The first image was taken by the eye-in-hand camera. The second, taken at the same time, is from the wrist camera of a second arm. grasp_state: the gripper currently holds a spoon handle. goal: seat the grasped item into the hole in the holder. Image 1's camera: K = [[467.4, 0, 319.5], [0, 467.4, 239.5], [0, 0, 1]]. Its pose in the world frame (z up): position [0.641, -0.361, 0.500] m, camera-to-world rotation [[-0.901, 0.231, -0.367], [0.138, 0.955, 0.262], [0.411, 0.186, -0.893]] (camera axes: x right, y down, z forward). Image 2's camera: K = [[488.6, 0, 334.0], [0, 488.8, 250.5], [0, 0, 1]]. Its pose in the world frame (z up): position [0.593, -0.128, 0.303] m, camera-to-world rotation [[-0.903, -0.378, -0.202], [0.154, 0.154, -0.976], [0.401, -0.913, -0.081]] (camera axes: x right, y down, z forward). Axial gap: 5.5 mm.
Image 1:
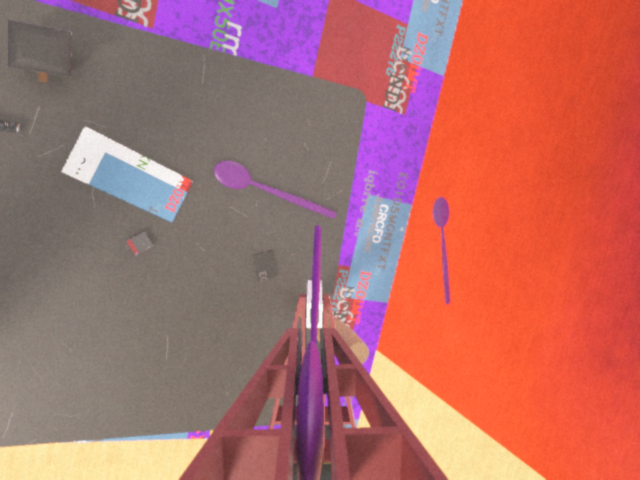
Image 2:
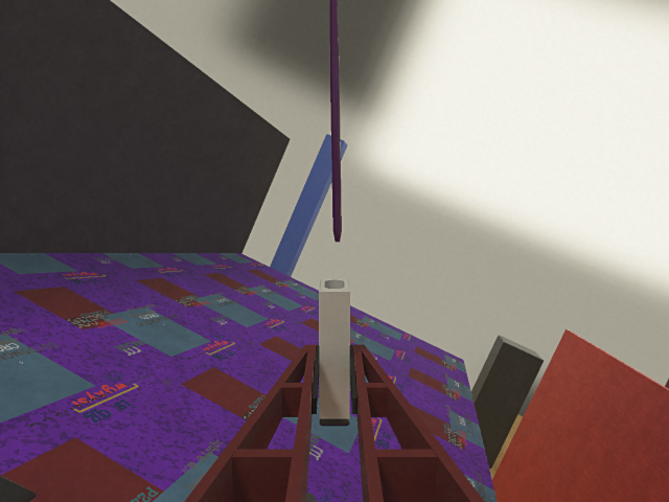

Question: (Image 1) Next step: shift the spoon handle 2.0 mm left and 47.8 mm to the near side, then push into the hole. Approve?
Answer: Not yet. That move goes the wrong way. Swing the spoon handle's rear end 4° to the near side, pivoting on its leading end. Move the spoon handle 2.0 mm left and 47.8 mm to the far side. Then guide it straight in.
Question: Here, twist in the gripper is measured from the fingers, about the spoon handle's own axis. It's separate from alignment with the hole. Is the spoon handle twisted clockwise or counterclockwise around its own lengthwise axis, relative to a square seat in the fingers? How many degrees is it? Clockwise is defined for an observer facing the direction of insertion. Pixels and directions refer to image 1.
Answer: 0°
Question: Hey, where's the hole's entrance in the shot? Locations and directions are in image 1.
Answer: [314, 315]
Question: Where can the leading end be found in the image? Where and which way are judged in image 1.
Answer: [317, 231]
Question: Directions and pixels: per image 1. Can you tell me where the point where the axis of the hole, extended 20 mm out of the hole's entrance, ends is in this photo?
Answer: [314, 333]
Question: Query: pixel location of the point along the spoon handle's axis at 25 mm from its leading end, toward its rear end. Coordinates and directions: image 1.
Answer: [317, 248]
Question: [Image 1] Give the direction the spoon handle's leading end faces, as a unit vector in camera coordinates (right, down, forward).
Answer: [0.01, -0.33, 0.95]
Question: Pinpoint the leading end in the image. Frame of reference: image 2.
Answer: [337, 240]
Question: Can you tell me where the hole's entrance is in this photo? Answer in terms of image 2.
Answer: [334, 284]
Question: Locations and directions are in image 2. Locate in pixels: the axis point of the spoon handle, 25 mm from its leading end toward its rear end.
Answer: [336, 172]
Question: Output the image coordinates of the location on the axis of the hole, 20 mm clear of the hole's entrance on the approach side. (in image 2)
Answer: [334, 211]
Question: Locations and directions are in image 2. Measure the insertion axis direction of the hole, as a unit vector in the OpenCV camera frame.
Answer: [0.00, 0.99, 0.16]
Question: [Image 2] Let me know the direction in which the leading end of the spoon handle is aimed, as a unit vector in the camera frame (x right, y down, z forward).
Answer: [0.02, 0.98, 0.22]
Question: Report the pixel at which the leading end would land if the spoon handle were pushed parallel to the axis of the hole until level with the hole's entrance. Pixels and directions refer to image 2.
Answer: [337, 255]
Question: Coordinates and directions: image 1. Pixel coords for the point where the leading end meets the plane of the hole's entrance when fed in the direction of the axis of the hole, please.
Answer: [317, 228]
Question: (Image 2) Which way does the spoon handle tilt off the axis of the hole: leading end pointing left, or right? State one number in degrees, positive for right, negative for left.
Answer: 1
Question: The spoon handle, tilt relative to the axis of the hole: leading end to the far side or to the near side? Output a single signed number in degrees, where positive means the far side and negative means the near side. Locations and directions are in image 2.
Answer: 4
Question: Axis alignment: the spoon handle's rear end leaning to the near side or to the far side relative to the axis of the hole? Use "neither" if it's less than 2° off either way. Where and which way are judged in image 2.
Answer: Near side
